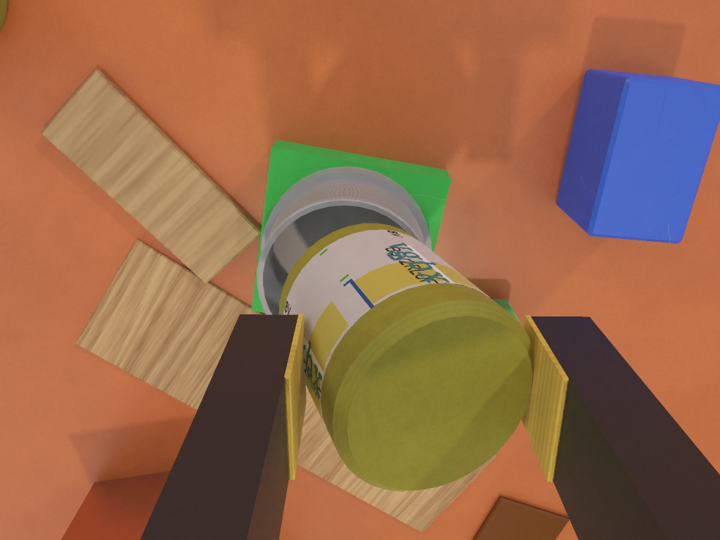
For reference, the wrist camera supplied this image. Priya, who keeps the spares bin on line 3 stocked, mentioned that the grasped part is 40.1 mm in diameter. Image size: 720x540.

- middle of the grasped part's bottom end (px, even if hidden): [358, 299]
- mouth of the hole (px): [344, 284]
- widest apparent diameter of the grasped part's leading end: 149 px
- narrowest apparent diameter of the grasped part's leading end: 125 px
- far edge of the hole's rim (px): [342, 355]
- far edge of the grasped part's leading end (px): [355, 363]
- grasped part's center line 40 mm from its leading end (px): [431, 391]
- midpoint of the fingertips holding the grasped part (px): [412, 359]
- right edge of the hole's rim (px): [426, 287]
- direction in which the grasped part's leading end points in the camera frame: [-0.33, -0.38, 0.86]
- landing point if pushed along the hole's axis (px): [358, 282]
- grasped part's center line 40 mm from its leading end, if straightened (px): [357, 394]
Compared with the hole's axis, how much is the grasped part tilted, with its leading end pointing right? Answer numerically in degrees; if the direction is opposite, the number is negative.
-20
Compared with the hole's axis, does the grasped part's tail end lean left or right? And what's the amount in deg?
right, 20°
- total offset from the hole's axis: 3.7 mm
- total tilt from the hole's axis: 20°
